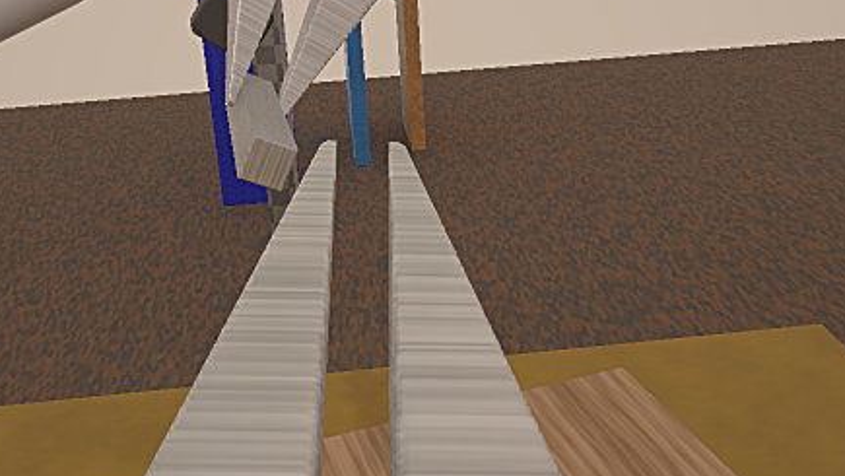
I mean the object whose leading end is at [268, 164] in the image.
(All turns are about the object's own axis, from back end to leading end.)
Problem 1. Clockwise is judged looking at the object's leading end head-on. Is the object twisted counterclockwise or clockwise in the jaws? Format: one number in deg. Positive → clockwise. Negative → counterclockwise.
-9
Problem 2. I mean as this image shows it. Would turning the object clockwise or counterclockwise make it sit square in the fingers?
Clockwise
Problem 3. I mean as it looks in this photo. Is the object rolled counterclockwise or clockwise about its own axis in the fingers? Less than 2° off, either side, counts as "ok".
Counterclockwise
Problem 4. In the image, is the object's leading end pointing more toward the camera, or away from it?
Toward
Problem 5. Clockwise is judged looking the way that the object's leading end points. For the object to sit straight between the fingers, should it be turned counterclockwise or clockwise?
Counterclockwise
